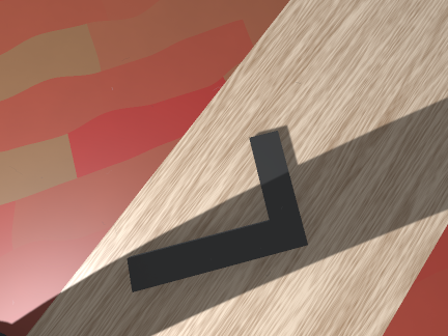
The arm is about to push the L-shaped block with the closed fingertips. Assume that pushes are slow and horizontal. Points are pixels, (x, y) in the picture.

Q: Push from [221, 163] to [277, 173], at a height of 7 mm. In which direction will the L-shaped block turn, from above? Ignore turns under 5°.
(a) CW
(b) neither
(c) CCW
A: a
